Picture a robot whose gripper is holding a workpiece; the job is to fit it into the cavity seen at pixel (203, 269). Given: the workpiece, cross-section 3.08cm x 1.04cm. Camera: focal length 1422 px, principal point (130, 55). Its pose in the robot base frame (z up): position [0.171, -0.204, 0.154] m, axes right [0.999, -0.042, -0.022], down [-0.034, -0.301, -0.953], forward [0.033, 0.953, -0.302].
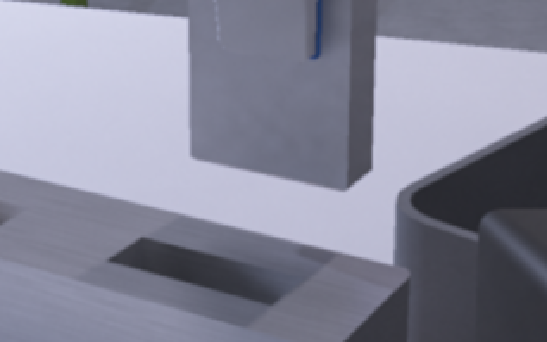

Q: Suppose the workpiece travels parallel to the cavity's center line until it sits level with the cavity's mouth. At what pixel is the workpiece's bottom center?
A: (278, 221)
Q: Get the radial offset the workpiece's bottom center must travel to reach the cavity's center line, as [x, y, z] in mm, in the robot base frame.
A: [-15.3, -18.1, 0.0]
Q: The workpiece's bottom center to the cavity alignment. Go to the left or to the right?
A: Left
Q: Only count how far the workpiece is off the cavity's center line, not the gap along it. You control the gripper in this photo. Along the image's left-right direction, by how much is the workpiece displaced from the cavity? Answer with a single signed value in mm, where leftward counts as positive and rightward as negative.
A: -13.0 mm
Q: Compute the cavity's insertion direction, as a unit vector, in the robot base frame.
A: [0.00, 0.00, -1.00]
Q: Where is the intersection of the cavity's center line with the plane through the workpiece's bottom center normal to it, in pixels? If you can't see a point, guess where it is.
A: (202, 212)
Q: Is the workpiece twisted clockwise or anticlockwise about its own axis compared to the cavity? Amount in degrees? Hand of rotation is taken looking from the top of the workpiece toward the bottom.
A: 0 degrees
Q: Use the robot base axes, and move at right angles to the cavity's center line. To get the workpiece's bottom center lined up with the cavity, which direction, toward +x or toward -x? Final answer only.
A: -x
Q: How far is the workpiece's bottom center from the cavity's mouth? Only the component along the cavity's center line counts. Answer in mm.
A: 10.4 mm
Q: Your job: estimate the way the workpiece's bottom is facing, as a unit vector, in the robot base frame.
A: [0.00, 0.00, -1.00]
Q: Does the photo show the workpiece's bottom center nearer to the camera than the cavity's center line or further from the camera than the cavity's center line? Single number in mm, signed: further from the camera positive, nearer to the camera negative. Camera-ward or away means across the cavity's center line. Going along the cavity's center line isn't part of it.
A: 19.7
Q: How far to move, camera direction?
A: 19.7 mm toward the camera.
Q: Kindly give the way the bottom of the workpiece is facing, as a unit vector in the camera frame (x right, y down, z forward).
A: [0.02, 0.95, 0.30]
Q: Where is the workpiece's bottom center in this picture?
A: (279, 167)
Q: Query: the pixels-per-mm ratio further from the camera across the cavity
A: 2.7
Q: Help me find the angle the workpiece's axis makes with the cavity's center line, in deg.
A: 0 degrees
